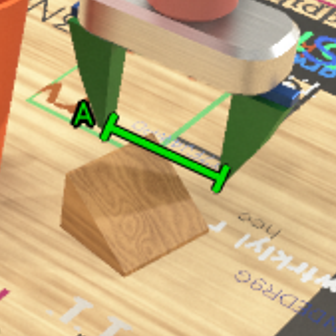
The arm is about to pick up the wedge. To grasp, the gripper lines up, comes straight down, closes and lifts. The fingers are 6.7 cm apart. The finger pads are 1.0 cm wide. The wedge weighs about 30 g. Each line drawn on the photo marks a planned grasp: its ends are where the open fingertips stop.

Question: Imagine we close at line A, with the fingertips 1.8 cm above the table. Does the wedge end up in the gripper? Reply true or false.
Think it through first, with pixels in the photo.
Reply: Open fingertips: (109, 126) and (221, 178)
Way in: clear.
Between the pads: nothing. They close 0.3 cm to the side of it.
Answer: false
